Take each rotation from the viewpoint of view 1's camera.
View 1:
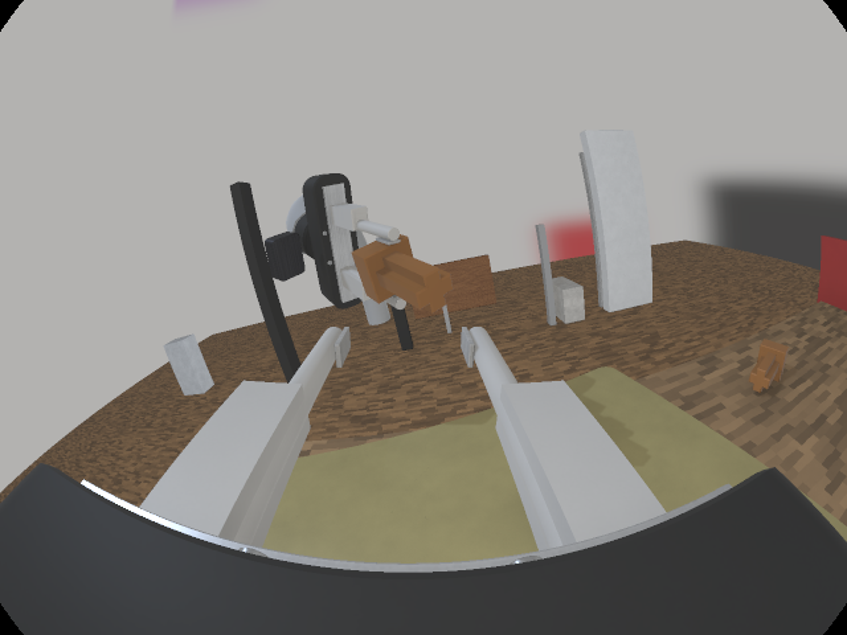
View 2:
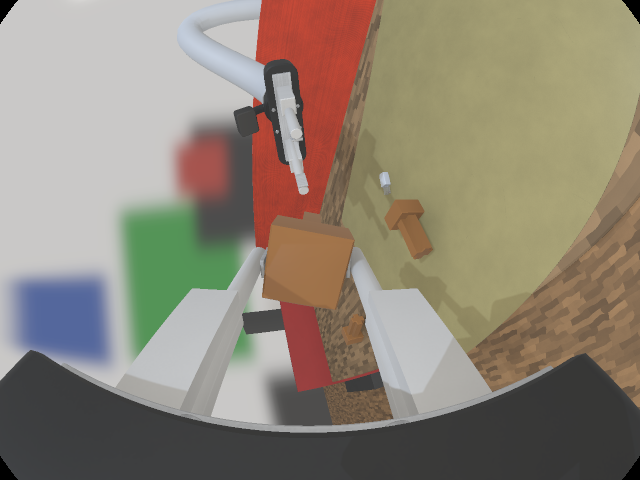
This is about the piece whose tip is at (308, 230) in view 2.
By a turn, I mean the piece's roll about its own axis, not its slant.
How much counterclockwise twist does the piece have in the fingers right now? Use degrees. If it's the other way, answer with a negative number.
11
